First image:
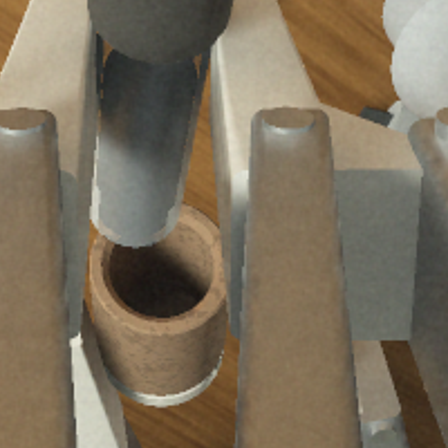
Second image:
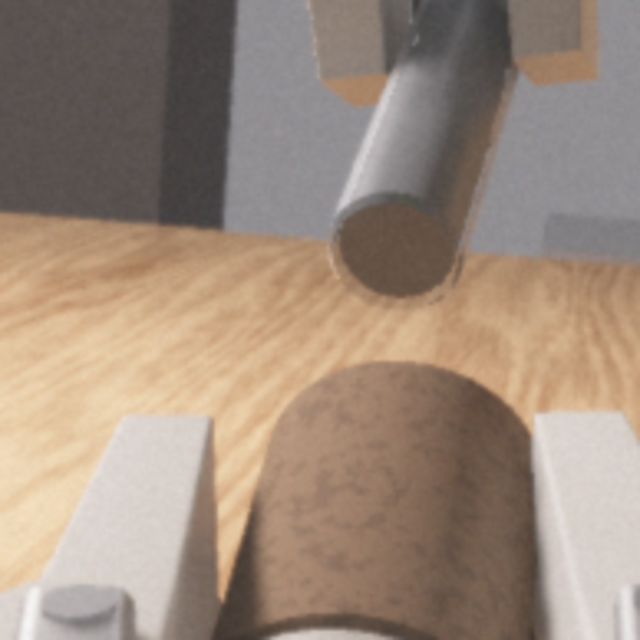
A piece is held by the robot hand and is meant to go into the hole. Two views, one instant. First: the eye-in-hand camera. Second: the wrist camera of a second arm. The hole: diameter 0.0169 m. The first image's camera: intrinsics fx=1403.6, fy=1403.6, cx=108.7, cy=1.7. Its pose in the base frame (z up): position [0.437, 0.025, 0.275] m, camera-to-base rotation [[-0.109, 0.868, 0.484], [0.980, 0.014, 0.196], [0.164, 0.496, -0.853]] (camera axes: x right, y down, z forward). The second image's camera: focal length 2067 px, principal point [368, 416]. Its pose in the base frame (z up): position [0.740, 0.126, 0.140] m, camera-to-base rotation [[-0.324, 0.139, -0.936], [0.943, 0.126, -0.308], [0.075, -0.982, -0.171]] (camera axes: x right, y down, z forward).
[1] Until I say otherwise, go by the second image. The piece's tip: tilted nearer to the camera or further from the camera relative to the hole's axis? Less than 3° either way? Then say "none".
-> none
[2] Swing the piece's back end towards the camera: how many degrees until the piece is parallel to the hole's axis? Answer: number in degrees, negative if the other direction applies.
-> -1
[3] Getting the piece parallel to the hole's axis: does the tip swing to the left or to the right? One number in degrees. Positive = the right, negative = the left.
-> 3
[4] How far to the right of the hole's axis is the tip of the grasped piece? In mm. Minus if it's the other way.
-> -5
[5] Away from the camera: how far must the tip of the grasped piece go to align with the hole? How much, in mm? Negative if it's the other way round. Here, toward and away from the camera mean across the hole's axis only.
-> 2
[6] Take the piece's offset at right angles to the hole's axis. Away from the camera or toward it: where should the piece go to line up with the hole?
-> Away from it
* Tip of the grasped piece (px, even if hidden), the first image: [134, 206]
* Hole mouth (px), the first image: [161, 264]
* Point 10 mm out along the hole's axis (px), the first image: [161, 239]
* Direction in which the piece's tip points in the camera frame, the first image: [-0.04, 0.54, 0.84]
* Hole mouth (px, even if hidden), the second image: [405, 473]
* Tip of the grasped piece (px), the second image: [393, 257]
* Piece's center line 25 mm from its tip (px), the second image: [437, 130]
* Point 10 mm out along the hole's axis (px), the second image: [418, 403]
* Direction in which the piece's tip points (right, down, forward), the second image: [-0.19, 0.59, -0.79]
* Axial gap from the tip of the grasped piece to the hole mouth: 29 mm
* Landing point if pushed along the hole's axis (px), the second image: [349, 443]
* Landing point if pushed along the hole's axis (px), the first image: [135, 284]
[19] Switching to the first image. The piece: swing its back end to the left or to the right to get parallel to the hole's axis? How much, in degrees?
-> 4° left
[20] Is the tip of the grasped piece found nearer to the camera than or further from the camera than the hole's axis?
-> Nearer
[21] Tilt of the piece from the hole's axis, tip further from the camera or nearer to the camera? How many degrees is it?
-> 0°
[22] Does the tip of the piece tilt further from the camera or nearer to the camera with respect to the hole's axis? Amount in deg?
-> 0°
